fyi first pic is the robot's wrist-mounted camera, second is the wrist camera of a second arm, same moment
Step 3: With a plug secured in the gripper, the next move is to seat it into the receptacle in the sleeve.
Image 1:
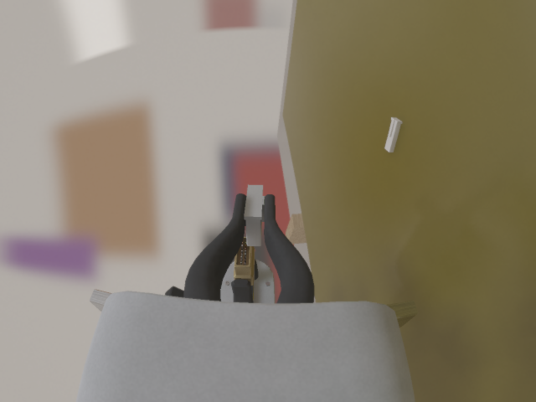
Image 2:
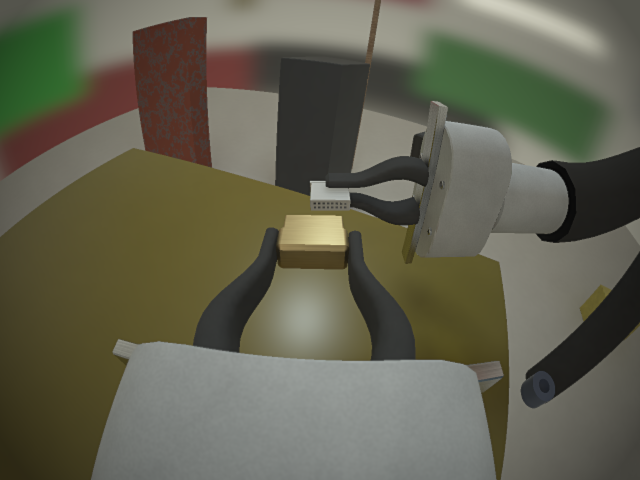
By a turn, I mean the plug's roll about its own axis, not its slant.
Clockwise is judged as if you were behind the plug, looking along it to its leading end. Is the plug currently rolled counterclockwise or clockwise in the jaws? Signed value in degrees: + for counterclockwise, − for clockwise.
0
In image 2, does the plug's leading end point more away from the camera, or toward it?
Toward
